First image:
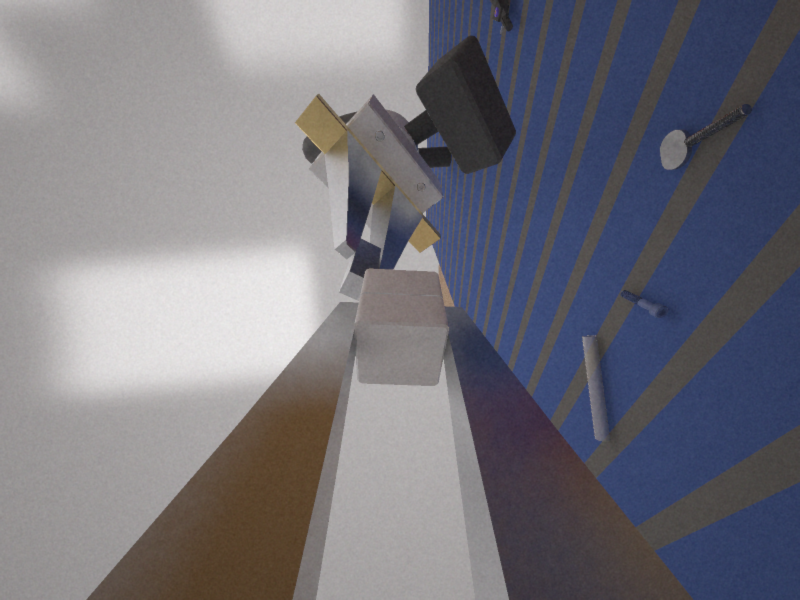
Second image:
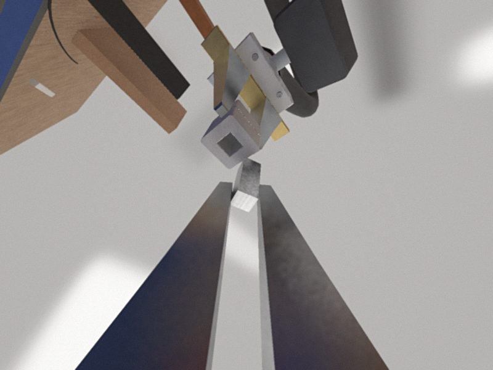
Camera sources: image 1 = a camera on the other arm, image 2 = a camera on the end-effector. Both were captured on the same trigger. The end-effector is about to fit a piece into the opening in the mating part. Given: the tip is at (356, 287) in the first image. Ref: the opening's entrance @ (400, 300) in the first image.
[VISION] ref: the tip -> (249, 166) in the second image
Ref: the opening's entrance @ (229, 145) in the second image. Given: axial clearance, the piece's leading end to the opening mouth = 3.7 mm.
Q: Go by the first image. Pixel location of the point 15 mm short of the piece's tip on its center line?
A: (362, 264)

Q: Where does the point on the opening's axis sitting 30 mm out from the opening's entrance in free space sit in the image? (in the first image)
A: (400, 256)

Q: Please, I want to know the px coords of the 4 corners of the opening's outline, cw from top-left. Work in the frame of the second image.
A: (216, 143), (230, 132), (243, 146), (229, 156)

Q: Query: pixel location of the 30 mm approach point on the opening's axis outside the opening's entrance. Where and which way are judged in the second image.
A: (216, 184)

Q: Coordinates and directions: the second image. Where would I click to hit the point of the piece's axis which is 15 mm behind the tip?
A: (246, 185)

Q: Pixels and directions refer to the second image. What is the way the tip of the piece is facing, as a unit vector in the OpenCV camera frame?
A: [0.10, -0.64, 0.76]

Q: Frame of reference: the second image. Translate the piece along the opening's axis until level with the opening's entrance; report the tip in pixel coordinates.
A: (249, 162)

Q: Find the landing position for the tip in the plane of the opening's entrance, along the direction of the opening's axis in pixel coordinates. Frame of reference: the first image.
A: (355, 294)

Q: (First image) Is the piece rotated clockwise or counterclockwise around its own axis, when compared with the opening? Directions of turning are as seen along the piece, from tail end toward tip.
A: counterclockwise

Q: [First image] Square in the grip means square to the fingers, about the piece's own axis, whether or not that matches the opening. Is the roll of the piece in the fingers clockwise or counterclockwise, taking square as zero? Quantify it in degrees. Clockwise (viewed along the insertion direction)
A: 20 degrees clockwise

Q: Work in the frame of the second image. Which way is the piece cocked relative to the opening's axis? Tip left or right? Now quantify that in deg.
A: 0 degrees
